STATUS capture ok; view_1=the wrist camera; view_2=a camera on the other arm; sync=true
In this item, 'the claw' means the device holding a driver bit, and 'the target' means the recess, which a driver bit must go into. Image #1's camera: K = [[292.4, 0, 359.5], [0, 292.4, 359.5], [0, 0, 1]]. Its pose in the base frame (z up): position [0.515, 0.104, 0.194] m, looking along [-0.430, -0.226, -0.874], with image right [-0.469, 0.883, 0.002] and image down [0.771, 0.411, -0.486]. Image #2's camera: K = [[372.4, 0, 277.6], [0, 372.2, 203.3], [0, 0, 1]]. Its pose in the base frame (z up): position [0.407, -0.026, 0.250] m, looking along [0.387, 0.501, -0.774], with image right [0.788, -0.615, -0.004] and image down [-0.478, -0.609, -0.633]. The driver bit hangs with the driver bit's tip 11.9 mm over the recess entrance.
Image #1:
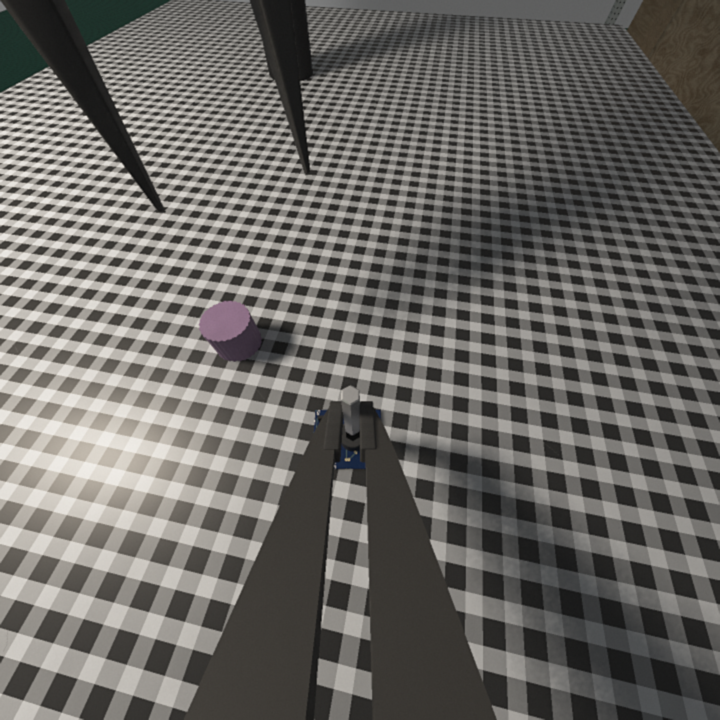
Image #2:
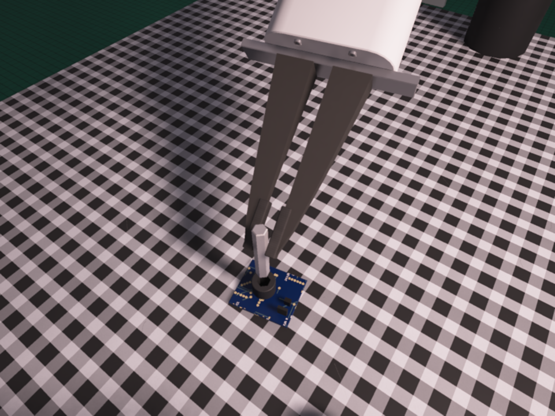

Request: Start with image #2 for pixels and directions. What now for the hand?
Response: It's lined up and straight, so push it straight in.
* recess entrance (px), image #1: (352, 433)
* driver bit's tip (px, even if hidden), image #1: (352, 427)
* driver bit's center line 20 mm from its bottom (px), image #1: (351, 416)
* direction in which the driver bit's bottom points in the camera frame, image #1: [0.00, 0.49, 0.87]
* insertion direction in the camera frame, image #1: [0.00, 0.49, 0.87]
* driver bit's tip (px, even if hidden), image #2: (262, 272)
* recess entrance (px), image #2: (263, 280)
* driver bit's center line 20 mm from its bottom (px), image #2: (261, 256)
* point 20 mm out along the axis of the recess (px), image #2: (262, 266)
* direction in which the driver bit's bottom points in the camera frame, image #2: [0.01, 0.63, 0.77]
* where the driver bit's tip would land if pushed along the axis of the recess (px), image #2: (263, 280)
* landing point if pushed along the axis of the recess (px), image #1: (353, 433)
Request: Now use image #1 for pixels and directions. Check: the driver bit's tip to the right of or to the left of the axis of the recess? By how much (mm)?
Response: 0 mm
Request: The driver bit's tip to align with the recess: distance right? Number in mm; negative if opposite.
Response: 0
